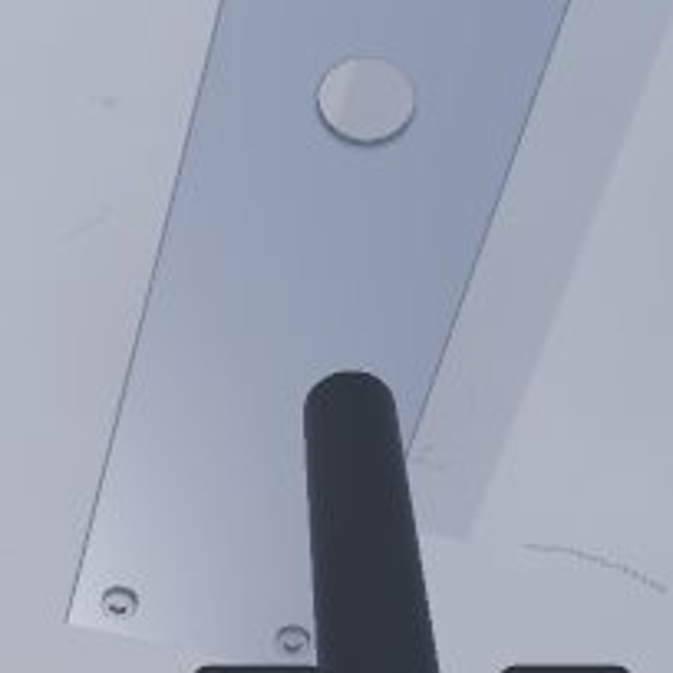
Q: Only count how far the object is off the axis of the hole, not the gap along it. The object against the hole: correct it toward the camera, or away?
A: toward the camera
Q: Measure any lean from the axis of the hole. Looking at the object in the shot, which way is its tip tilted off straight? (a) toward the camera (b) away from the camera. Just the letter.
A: b
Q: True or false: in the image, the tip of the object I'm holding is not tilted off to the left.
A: False
